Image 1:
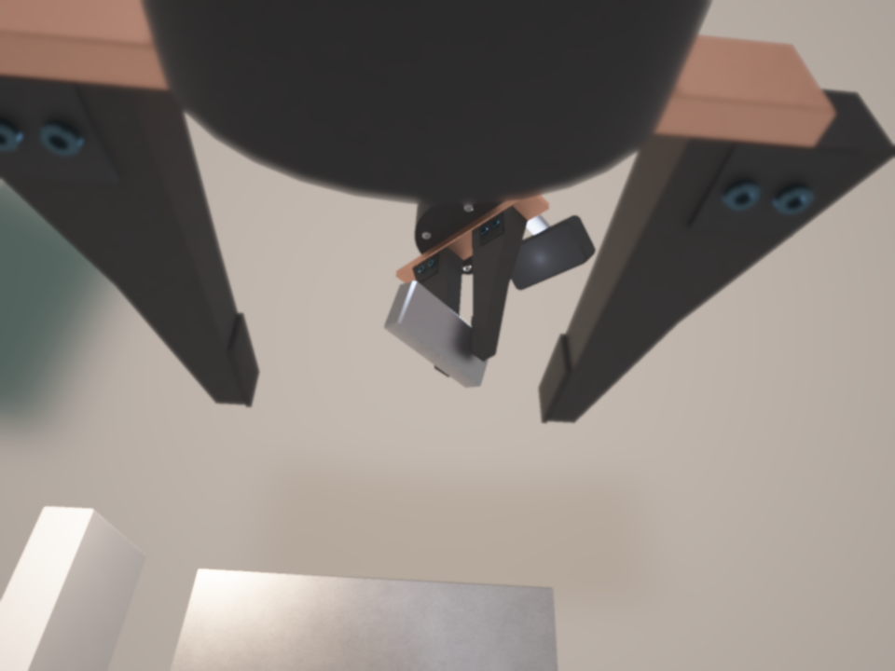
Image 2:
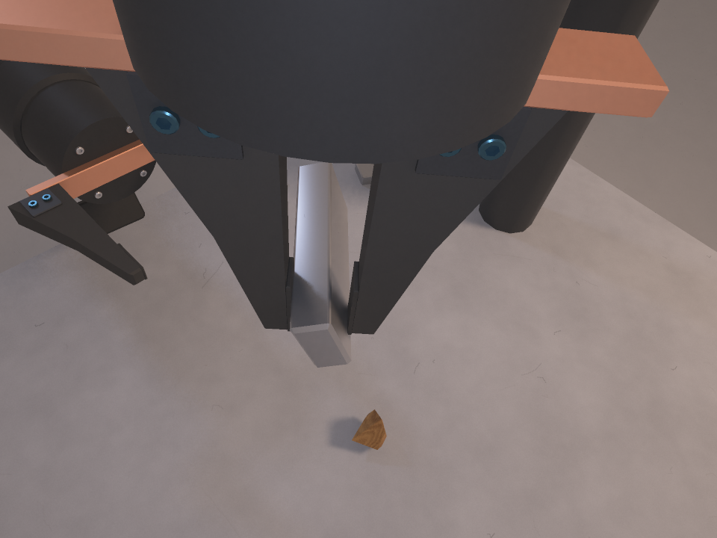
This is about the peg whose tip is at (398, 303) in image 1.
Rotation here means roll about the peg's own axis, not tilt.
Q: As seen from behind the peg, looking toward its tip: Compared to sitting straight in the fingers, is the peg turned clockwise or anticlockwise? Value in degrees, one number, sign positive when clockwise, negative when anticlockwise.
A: -17
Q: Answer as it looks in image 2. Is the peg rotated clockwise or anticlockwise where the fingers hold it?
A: anticlockwise
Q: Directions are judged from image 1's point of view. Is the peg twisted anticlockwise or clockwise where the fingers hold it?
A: clockwise
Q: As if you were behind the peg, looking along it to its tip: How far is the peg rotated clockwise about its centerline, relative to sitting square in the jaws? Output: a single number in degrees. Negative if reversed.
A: -17
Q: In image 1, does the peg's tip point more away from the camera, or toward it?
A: toward
